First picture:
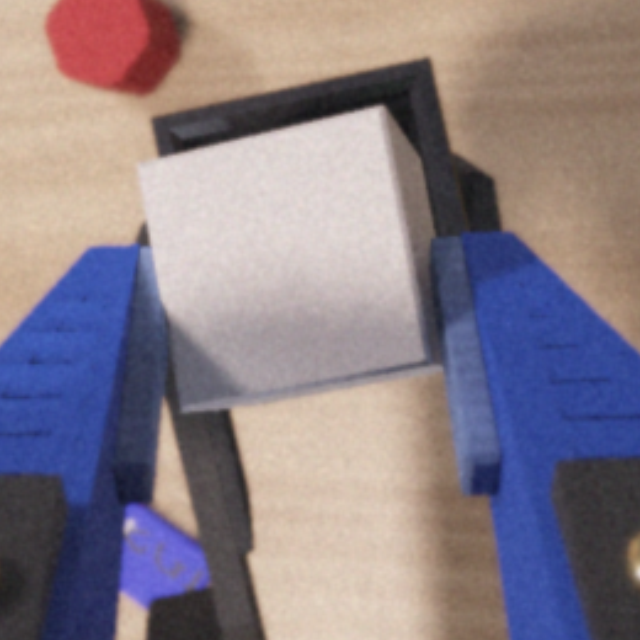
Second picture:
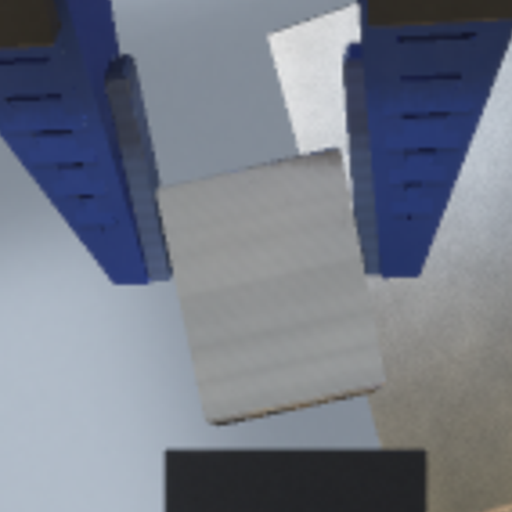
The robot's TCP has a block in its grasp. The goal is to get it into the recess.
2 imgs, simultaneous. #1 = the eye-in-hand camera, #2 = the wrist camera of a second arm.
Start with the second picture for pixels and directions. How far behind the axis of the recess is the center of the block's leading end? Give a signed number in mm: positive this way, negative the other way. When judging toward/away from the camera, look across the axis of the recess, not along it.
-6

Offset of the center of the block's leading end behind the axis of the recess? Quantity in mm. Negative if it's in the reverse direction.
-6

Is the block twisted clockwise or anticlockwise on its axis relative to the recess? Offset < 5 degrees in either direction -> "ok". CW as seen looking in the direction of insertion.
ok

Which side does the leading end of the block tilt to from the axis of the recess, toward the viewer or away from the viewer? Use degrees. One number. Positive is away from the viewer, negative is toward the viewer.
1

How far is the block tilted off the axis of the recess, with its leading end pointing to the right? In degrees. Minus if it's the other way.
12

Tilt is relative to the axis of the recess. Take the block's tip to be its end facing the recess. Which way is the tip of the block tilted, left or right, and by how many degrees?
Right, 12 degrees

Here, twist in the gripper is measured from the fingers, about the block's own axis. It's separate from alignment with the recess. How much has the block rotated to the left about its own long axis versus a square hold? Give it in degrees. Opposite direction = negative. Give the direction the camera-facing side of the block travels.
-9
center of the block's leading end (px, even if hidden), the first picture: (338, 285)
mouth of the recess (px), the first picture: (319, 224)
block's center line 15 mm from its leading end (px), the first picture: (304, 271)
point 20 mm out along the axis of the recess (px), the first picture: (322, 181)
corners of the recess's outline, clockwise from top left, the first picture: (181, 136), (409, 86), (460, 314), (229, 364)
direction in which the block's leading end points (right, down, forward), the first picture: [0.24, 0.01, 0.97]
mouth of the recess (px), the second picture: (291, 449)
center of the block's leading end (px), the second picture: (295, 408)
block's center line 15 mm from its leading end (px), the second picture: (267, 269)
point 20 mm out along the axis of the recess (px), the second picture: (291, 269)
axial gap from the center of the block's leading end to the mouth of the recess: 4 mm
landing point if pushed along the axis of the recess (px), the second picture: (295, 449)
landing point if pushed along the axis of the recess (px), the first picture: (336, 291)

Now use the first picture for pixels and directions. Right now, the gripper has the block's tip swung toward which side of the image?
Right

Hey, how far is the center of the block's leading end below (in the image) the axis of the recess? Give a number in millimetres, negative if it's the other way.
6

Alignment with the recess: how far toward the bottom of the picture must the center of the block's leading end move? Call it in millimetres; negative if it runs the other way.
-6
